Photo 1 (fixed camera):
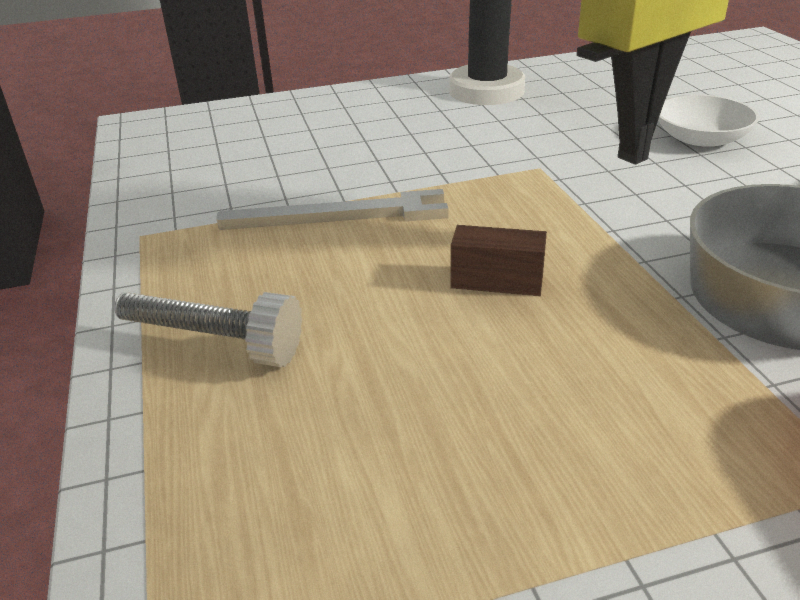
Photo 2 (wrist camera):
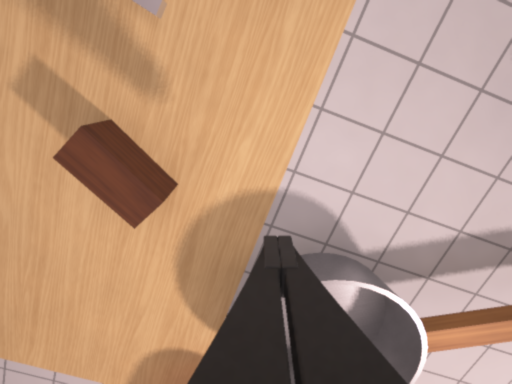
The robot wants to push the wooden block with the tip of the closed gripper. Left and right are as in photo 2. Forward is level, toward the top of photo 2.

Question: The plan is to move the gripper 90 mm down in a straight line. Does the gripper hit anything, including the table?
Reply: Yes.
